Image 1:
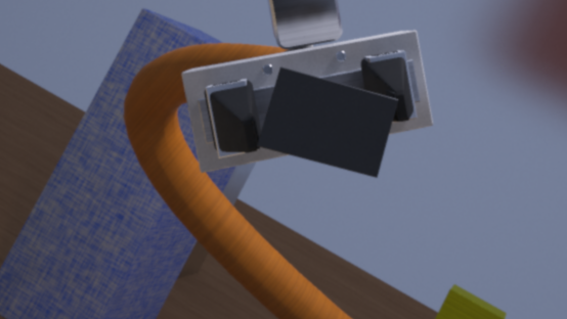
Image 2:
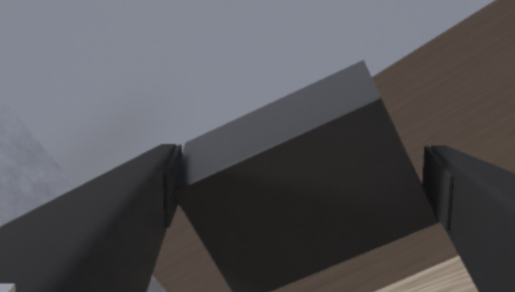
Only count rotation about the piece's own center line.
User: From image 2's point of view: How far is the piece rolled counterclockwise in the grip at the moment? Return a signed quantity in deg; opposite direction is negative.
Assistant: 27

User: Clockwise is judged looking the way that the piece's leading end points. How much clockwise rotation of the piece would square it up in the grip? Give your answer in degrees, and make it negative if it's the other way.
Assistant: 27
